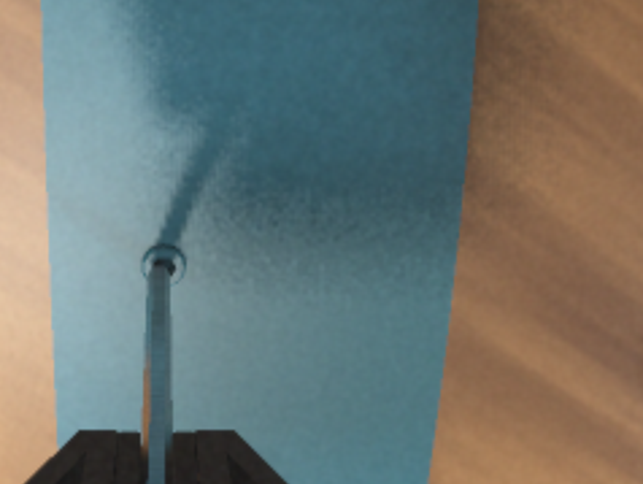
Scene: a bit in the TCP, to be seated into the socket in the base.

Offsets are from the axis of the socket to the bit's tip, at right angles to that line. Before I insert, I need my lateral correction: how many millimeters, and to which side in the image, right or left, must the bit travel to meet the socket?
1 mm, right

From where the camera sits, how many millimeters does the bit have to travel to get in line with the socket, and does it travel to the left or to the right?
1 mm, to the right

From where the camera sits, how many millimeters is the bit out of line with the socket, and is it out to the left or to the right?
1 mm, to the left

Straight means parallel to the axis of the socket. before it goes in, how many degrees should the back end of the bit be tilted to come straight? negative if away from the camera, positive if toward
-3°

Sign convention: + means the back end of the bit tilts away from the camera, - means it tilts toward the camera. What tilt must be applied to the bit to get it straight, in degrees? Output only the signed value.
+3

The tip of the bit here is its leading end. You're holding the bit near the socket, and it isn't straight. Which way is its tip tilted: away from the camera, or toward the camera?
away
